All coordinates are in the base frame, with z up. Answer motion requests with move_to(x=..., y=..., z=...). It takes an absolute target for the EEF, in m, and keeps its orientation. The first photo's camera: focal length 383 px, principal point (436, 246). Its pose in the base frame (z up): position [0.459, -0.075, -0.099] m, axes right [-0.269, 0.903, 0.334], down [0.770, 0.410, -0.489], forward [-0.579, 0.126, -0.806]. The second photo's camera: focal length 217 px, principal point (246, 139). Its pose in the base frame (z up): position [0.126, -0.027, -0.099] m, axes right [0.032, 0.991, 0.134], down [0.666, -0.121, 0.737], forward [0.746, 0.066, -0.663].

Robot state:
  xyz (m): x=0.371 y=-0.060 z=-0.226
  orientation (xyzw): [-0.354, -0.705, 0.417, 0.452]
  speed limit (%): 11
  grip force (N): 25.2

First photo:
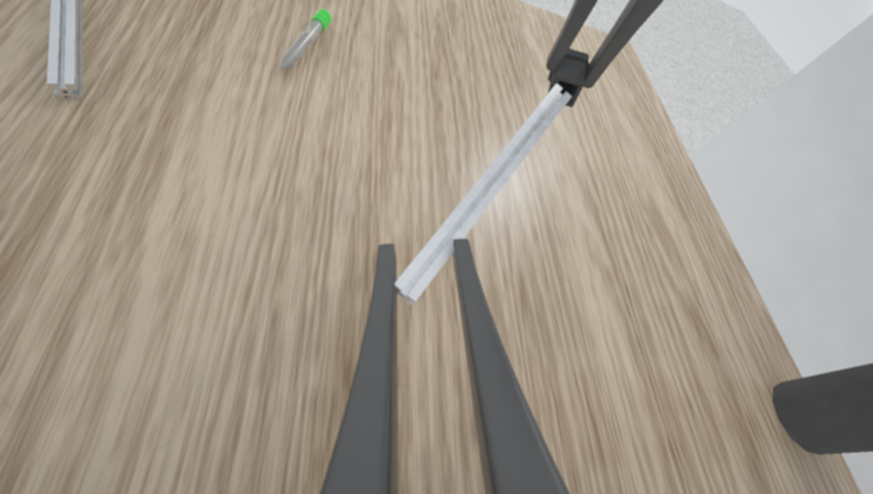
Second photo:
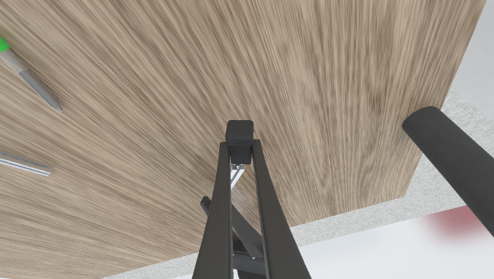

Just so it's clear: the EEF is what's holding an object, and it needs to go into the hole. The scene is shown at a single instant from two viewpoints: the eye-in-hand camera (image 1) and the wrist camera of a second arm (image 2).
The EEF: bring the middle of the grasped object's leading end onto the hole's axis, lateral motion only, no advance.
move_to(x=0.371, y=-0.056, z=-0.226)
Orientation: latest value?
[-0.354, -0.705, 0.417, 0.452]
